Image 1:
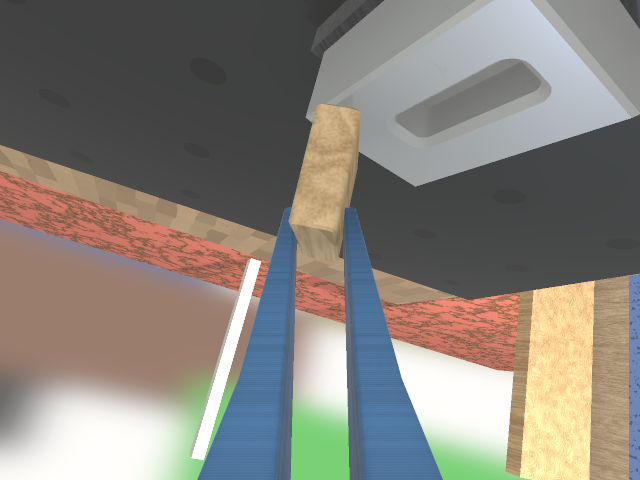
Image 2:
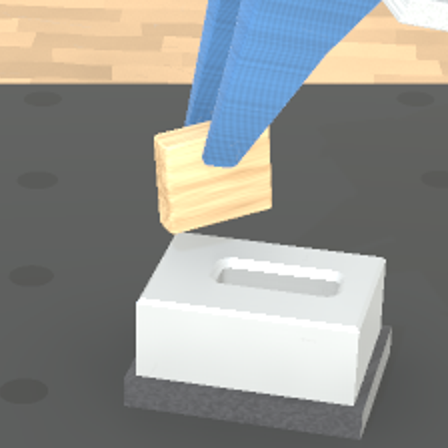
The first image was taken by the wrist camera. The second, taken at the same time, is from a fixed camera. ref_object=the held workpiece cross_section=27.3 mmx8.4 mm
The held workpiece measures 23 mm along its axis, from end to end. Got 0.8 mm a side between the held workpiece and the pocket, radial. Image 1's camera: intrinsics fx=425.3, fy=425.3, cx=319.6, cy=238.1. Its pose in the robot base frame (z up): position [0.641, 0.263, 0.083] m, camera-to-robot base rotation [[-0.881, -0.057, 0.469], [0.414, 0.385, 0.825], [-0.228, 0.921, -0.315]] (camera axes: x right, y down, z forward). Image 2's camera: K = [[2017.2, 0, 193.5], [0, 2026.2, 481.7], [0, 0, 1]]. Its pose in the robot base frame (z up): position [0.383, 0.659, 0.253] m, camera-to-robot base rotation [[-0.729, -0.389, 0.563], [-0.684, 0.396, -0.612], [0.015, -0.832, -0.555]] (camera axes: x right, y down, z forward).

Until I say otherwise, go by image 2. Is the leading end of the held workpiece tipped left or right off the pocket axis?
right
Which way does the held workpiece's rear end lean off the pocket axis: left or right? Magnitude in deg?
4.1 deg left
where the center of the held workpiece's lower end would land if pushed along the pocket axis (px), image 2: (215, 242)
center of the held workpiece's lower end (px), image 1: (339, 140)
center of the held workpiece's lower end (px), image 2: (216, 215)
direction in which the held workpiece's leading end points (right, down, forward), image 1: [0.21, -0.95, 0.23]
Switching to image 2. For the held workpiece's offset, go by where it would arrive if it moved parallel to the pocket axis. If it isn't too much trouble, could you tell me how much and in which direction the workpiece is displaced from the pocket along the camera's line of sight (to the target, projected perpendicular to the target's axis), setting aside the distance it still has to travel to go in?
17.2 mm away from the camera
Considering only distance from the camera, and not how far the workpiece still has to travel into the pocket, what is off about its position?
It is too far from the camera
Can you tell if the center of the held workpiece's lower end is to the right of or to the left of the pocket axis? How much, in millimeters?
15.3 mm left
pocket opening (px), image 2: (277, 277)
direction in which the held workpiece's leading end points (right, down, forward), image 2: [0.06, 0.80, 0.59]
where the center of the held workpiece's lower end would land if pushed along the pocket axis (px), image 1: (347, 111)
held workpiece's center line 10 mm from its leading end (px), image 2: (214, 178)
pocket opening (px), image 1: (458, 111)
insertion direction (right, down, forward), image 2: [-0.01, 0.83, 0.55]
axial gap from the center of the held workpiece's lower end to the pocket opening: 7.3 mm
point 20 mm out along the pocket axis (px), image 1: (444, 202)
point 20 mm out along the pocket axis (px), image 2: (281, 200)
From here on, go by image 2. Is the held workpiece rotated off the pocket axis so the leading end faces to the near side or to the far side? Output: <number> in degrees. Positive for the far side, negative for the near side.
2.7
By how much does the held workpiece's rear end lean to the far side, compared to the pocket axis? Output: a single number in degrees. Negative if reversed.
-2.7
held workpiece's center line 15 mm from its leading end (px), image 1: (324, 206)
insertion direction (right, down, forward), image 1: [0.23, -0.92, 0.32]
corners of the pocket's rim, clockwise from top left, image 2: (223, 260), (341, 275), (333, 294), (214, 278)
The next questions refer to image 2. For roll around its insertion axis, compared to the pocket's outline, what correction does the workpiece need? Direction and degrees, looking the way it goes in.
Clockwise 37.6°
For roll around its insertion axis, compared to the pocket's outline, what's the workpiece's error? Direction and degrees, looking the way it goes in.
Counterclockwise 37.6°
